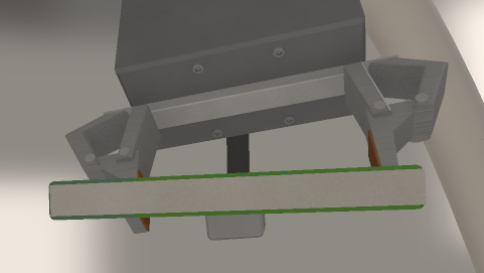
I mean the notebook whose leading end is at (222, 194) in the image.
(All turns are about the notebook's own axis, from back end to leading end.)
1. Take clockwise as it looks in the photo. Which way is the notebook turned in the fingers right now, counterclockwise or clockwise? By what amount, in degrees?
7° clockwise
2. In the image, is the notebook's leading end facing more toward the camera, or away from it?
Toward
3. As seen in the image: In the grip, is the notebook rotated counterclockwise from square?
No
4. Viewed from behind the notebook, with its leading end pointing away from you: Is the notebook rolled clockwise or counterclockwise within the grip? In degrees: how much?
7° counterclockwise
